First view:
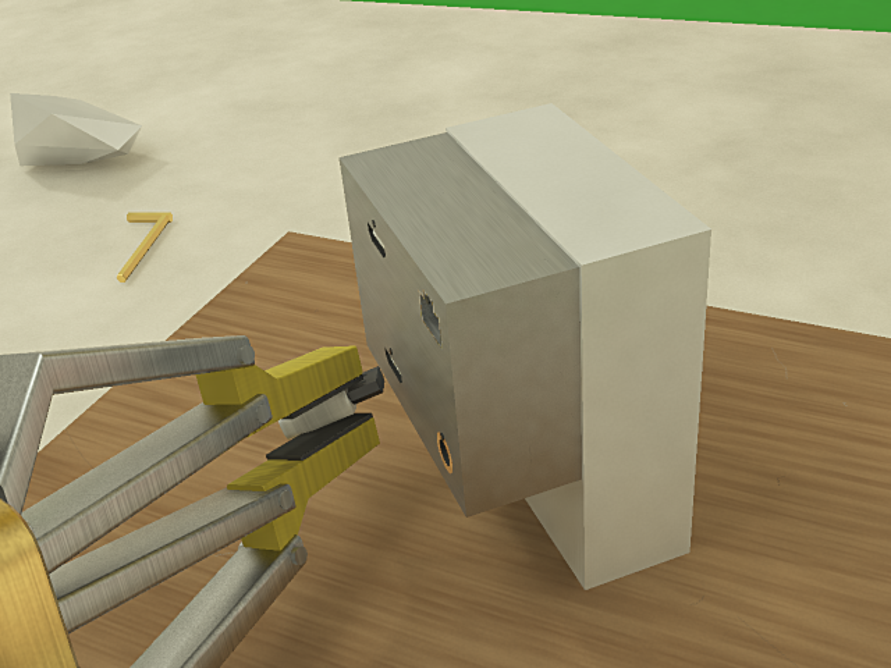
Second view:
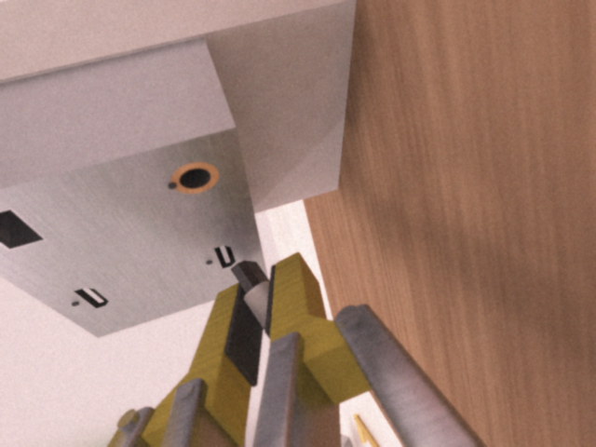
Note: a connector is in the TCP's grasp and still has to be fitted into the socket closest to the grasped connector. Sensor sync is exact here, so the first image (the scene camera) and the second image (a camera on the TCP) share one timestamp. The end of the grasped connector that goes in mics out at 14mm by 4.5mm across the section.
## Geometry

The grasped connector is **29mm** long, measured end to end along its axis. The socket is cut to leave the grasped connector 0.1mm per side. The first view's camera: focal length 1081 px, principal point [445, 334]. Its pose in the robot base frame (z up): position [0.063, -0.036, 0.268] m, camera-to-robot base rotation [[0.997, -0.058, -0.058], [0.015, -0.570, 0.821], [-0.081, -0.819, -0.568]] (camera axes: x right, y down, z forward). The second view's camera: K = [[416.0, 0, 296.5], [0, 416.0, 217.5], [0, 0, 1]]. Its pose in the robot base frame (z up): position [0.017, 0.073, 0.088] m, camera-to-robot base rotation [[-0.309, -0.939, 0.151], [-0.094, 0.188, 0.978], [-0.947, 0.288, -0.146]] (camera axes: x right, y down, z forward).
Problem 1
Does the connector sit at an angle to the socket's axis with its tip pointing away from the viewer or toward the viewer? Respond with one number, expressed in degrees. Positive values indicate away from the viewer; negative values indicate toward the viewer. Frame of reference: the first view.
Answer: -20
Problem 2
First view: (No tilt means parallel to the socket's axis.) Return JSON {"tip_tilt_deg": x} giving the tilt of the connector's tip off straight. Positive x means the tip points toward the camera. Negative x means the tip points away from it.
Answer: {"tip_tilt_deg": 20}
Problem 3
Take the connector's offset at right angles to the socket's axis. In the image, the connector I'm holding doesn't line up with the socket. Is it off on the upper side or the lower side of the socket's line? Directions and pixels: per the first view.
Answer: lower
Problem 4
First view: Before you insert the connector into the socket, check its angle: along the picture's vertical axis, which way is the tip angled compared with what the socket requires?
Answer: Up
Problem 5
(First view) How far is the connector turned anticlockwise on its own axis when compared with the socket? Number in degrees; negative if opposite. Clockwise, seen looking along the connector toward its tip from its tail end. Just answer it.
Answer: 22
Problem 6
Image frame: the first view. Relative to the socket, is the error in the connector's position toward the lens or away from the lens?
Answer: Away from the lens
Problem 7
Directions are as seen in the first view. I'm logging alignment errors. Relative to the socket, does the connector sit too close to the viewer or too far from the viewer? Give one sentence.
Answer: It sits too far from the viewer.
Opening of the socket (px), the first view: [393, 366]
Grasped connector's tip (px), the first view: [381, 380]
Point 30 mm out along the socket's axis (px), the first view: [287, 397]
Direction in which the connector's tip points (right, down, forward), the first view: [0.92, -0.39, -0.09]
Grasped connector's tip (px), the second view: [244, 264]
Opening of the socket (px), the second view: [225, 256]
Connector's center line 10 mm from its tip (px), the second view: [263, 291]
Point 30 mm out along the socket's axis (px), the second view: [252, 352]
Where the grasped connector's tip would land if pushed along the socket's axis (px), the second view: [241, 255]
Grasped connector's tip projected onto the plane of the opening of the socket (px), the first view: [393, 376]
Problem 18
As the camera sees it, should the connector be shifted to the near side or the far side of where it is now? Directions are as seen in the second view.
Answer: the near side
